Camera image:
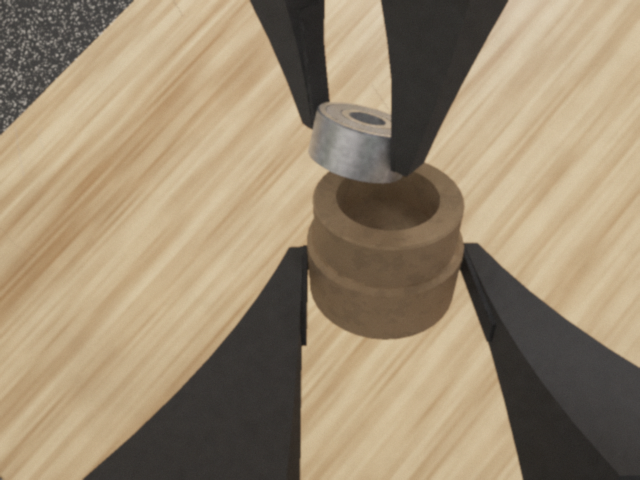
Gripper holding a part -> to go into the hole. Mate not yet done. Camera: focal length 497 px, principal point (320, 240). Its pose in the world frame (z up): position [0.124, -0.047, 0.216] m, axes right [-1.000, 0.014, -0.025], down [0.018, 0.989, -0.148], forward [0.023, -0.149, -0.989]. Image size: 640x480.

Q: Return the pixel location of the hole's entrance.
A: (387, 195)
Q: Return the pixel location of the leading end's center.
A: (355, 161)
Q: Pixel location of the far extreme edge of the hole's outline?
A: (387, 166)
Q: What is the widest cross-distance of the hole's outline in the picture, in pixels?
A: 104
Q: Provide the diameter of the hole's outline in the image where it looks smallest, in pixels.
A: 64
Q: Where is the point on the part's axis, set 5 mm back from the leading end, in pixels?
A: (362, 136)
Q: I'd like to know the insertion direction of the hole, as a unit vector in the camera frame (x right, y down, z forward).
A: [0.03, 0.73, 0.68]
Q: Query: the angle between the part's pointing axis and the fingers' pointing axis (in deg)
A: 25
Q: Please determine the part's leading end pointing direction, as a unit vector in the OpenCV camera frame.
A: [-0.22, 0.85, 0.49]
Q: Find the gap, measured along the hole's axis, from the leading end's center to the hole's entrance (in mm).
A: 3
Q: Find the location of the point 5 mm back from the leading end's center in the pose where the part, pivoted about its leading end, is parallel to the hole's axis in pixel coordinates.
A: (356, 138)
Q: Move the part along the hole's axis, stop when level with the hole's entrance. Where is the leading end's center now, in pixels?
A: (355, 175)
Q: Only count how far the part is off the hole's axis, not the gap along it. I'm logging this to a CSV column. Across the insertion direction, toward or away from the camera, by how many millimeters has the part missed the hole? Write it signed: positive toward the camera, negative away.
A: -6
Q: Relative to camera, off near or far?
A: Far
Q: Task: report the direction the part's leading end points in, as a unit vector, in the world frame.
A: [0.25, 0.76, -0.60]
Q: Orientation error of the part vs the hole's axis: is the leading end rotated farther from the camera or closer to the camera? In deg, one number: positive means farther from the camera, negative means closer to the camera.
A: -15
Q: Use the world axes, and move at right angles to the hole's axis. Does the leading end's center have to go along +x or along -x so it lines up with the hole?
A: -x
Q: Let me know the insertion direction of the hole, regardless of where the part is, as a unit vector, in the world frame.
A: [0.00, 0.62, -0.79]
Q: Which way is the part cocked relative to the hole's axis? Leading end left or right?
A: left
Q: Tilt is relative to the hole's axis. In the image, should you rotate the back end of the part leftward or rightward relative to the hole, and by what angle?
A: Leftward, 13°
